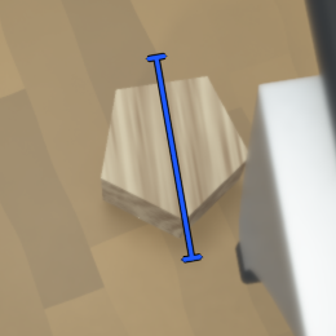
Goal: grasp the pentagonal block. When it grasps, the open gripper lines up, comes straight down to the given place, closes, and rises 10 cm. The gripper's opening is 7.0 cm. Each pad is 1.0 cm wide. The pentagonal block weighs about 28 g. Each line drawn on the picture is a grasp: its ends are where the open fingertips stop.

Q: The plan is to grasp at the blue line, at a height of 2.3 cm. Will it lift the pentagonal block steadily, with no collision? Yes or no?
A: Yes
